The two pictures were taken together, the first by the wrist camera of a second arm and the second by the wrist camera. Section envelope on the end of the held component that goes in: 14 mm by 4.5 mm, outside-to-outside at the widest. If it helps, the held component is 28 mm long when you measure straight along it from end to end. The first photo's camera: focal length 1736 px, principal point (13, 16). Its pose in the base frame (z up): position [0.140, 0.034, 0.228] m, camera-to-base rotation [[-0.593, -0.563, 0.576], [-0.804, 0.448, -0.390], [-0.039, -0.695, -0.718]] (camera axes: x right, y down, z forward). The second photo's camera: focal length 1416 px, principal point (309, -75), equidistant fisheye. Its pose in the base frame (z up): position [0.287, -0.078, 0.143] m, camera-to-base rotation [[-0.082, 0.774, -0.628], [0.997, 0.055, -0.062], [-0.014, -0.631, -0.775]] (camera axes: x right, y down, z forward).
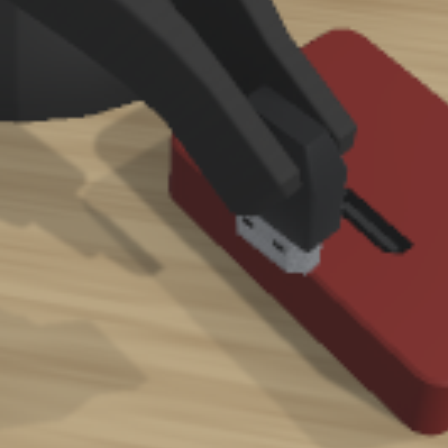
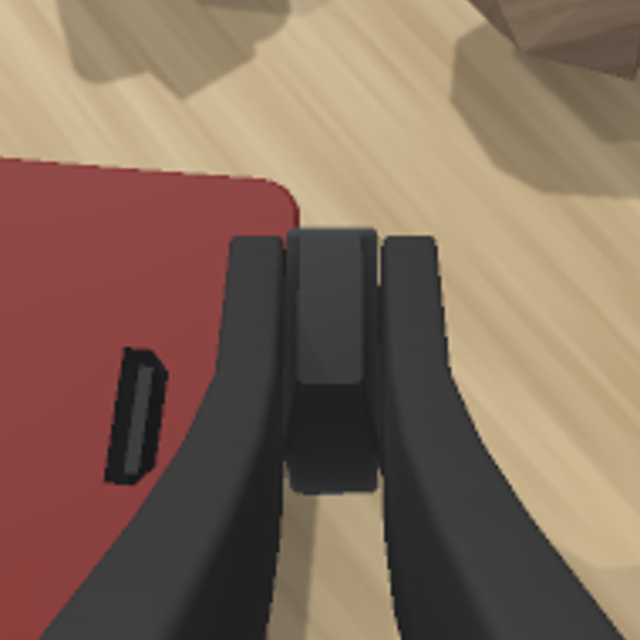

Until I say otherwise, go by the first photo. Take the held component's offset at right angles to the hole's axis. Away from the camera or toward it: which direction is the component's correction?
Away from the camera.
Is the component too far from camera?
No
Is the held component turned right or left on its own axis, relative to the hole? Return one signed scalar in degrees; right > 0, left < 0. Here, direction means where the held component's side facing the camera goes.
4
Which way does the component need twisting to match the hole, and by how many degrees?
Clockwise, 4°
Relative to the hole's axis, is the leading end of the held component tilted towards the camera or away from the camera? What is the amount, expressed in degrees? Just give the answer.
towards, 2°
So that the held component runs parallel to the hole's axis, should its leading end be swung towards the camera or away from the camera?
away
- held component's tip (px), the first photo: (272, 245)
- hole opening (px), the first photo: (370, 223)
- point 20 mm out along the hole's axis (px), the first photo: (385, 139)
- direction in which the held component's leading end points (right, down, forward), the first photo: [0.05, 0.72, 0.69]
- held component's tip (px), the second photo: (336, 421)
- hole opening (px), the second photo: (137, 416)
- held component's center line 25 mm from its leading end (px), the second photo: (331, 322)
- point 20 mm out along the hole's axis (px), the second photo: (109, 338)
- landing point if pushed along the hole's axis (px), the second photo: (336, 450)
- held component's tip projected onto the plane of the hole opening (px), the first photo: (268, 279)
